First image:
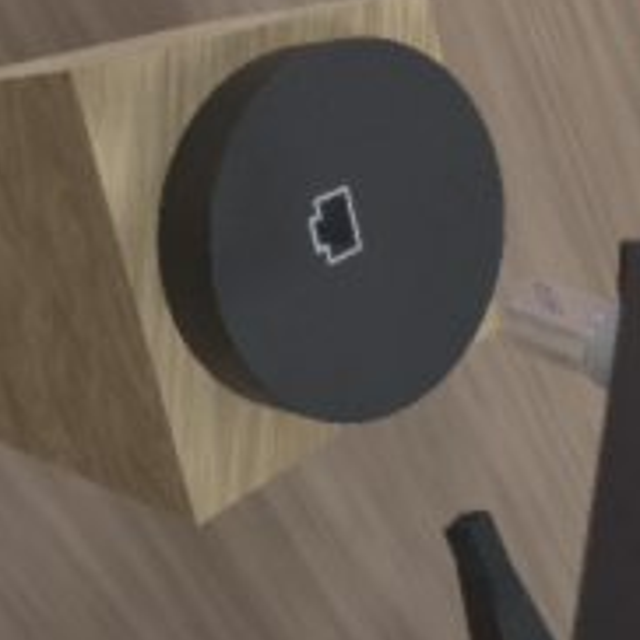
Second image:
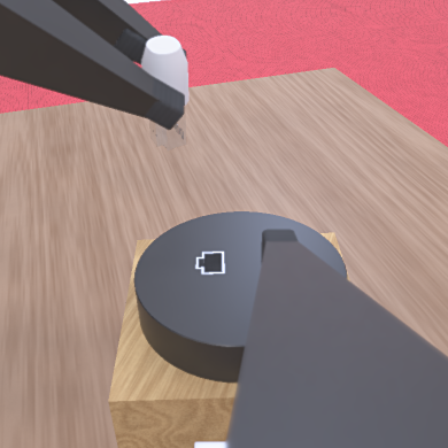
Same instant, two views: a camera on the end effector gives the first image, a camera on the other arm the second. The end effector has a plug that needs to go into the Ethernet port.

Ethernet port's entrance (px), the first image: (338, 224)
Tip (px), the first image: (526, 310)
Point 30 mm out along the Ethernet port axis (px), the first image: (444, 231)
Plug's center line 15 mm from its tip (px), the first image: (608, 340)
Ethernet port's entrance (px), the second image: (213, 262)
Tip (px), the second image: (169, 137)
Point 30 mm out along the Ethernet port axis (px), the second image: (209, 196)
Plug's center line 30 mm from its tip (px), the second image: (164, 55)
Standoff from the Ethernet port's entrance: 57.2 mm
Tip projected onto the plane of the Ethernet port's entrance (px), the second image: (181, 276)
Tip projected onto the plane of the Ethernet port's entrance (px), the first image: (300, 282)
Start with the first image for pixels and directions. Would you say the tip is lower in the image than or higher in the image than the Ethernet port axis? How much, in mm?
Lower, 12.0 mm
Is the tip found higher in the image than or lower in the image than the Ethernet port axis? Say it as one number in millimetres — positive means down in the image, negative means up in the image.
12.0
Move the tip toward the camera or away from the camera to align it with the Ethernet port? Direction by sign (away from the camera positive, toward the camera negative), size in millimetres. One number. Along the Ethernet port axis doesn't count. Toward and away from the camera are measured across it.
7.3
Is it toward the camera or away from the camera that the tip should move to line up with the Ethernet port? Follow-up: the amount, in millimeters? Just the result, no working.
Away, 7.3 mm
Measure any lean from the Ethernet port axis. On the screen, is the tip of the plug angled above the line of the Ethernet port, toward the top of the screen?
Yes
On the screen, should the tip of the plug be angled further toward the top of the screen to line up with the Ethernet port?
No
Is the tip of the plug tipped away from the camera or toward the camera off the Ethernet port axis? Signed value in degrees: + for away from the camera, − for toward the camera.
-8
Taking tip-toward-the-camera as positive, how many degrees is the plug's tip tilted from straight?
8 degrees
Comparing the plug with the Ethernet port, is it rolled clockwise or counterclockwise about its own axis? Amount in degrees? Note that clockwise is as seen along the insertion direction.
Counterclockwise, 28°
